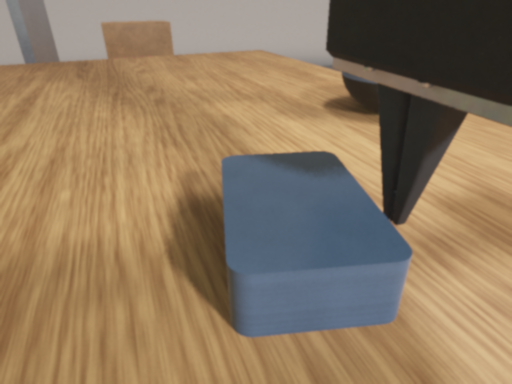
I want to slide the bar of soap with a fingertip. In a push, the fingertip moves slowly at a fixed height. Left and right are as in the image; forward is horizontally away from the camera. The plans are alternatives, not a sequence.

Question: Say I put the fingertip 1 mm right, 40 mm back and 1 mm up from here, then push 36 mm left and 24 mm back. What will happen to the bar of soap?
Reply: It slides, and turns clockwise by about 25° (seen from above).

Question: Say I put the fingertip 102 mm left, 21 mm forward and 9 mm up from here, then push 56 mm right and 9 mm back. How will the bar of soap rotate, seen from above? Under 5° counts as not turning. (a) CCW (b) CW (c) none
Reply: b

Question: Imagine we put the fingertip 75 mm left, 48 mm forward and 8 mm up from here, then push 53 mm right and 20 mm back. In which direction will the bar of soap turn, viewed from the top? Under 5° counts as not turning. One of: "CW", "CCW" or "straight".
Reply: CW

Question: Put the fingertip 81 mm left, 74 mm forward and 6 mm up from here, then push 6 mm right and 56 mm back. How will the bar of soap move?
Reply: It slides, and turns counterclockwise by about 10° (seen from above).

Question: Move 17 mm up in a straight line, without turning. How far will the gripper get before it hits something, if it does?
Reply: All the way

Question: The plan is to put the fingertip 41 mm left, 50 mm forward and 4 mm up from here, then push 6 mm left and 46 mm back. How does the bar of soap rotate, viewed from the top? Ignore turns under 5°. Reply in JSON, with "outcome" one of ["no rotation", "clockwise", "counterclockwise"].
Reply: {"outcome": "no rotation"}

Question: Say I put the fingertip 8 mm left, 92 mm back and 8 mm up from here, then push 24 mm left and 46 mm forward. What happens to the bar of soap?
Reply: It slides along with almost no turn.

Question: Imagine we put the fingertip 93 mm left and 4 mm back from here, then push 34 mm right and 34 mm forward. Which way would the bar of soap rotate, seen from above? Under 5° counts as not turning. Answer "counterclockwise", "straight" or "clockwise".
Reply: clockwise

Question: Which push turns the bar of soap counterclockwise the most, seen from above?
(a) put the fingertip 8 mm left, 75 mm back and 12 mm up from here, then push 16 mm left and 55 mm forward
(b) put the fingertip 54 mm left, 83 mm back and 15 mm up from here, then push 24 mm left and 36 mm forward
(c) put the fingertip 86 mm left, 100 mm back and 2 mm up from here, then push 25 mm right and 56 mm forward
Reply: (a)
